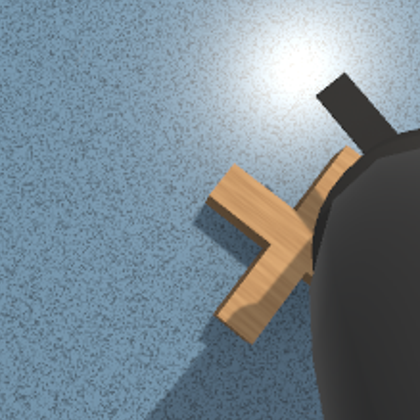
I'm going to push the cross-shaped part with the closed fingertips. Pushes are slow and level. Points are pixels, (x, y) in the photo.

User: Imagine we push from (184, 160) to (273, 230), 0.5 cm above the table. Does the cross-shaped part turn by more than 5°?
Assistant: No
